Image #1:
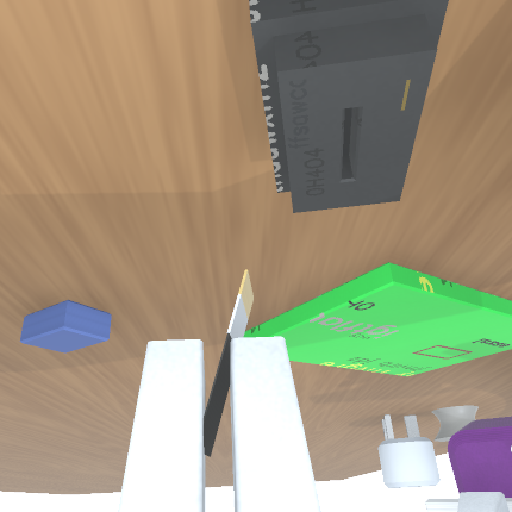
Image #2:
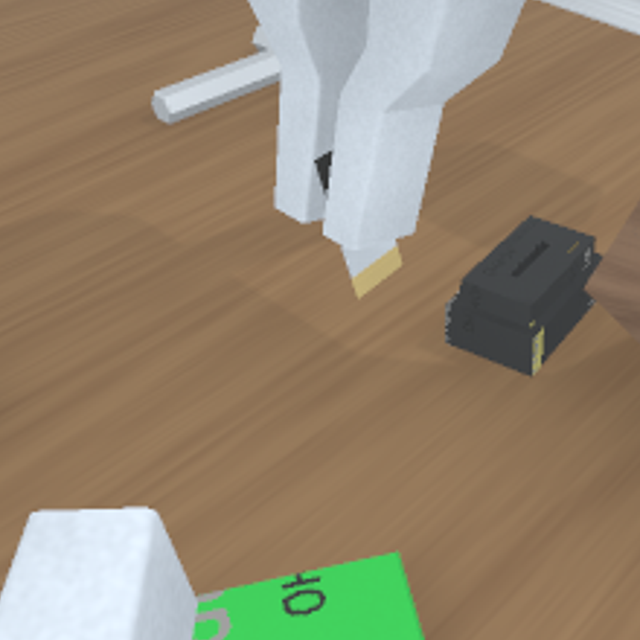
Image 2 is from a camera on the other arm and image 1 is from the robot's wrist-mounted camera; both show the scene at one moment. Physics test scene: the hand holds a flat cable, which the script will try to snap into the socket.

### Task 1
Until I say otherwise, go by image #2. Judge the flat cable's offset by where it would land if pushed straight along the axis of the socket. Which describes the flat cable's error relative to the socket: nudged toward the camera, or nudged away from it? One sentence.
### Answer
It's nudged toward the camera.
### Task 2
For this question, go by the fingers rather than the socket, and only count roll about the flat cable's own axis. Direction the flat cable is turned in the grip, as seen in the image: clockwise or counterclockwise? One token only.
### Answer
counterclockwise
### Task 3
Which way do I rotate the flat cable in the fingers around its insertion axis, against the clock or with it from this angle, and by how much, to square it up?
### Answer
With the clock, 8°
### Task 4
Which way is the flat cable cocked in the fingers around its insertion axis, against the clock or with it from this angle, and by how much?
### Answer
Against the clock, 8°
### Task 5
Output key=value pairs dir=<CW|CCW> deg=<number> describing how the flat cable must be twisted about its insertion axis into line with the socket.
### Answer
dir=CCW deg=3
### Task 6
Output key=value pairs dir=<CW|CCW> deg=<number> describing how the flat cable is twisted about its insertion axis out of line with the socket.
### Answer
dir=CW deg=3
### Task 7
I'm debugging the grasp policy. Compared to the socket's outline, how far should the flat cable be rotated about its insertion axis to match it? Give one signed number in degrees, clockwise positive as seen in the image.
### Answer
-3°
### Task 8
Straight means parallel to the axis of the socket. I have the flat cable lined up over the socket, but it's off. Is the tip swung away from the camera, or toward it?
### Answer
Toward the camera.
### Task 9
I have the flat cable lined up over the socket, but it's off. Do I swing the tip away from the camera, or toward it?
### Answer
Away from the camera.
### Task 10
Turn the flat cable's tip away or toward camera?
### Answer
away
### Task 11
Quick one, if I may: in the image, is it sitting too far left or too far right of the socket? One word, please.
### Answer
left
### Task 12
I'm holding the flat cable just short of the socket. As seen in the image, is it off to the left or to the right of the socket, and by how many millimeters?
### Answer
To the left, 27.2 mm
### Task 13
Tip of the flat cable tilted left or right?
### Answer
Right
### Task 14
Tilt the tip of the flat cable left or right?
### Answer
Left
